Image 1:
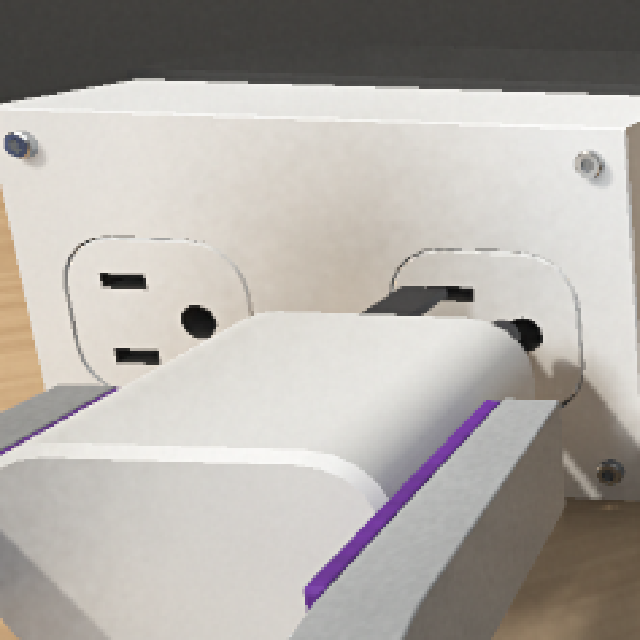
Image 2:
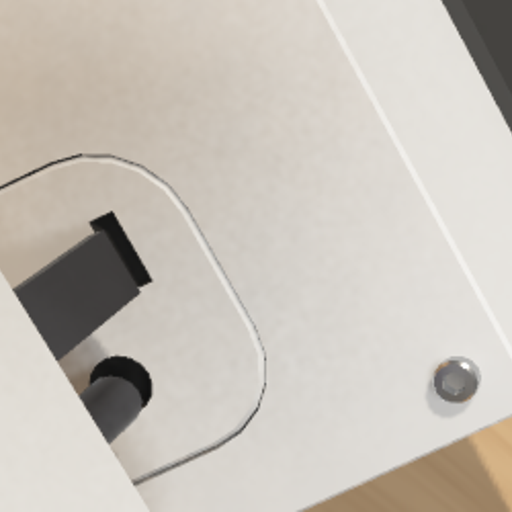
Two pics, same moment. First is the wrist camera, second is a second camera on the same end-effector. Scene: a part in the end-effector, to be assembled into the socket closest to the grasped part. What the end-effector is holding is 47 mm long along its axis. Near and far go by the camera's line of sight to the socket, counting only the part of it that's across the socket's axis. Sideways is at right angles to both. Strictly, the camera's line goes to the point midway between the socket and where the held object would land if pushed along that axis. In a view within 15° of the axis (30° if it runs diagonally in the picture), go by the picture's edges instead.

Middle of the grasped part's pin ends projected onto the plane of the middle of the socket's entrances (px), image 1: [485, 315]
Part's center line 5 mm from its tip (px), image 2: [48, 369]
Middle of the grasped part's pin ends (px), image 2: [82, 341]
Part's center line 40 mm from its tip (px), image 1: [247, 515]
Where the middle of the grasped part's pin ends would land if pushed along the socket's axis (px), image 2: [117, 317]
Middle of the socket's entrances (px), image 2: [88, 329]
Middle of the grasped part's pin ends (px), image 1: [464, 331]
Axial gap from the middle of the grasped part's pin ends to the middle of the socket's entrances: 5.3 mm

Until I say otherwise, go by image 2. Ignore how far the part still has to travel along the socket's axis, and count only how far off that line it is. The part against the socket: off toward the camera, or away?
toward the camera
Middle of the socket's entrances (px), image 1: [487, 333]
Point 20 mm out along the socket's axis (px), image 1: [397, 404]

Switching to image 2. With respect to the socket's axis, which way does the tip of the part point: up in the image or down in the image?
Up

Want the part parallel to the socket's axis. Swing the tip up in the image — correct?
No
